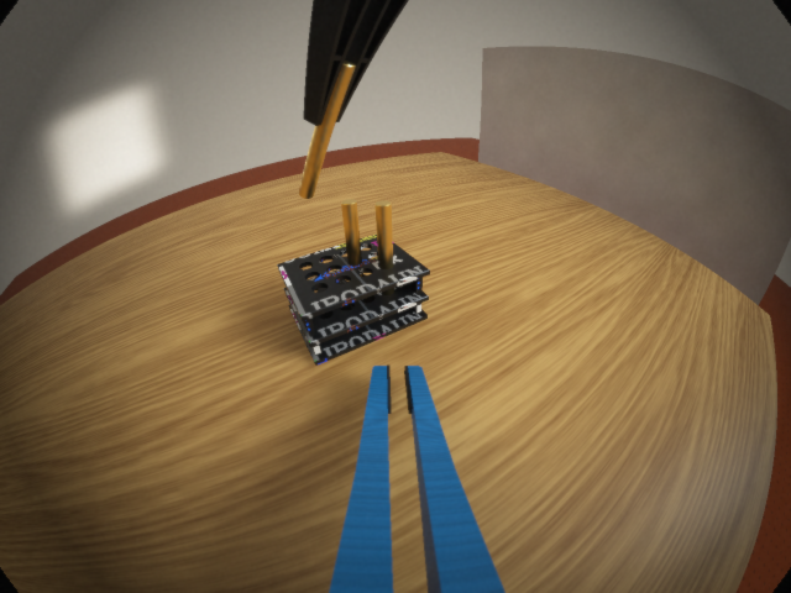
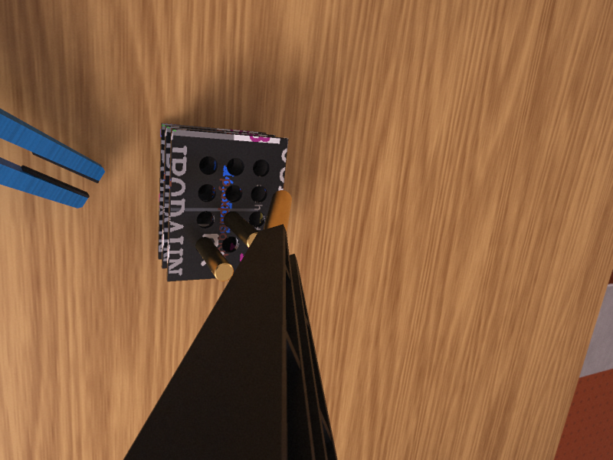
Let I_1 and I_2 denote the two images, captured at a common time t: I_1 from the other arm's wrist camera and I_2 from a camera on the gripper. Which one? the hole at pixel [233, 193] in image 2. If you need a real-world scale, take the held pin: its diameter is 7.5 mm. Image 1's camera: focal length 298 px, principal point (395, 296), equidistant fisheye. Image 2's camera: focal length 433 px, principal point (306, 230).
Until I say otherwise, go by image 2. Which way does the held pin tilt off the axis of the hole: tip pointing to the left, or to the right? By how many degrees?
Right, 27°
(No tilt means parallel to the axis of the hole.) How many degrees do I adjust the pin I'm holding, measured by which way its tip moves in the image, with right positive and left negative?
-27°
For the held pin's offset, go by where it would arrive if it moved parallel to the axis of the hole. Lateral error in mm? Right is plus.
7.0 mm
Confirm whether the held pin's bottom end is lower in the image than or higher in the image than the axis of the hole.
Higher
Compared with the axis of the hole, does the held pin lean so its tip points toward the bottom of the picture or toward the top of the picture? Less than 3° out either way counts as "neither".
Up
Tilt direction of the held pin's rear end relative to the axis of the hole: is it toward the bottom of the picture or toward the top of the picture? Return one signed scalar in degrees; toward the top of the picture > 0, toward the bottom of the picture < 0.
-9
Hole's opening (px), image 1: (334, 268)
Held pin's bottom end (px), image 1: (306, 194)
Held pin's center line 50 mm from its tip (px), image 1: (334, 95)
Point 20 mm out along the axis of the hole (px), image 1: (328, 234)
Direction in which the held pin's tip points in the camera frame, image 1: [-0.38, 0.54, 0.75]
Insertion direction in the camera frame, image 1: [0.02, 0.79, 0.61]
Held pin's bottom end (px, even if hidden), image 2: (282, 199)
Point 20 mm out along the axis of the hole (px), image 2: (247, 203)
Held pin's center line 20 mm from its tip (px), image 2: (276, 222)
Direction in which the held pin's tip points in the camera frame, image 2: [0.03, -0.45, 0.89]
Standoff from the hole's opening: 40.5 mm
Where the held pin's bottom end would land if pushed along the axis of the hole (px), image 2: (248, 179)
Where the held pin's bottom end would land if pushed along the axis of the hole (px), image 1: (318, 267)
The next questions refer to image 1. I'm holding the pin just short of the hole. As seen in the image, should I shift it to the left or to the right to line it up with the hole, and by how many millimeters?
To the right, 7.9 mm
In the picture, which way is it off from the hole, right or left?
left
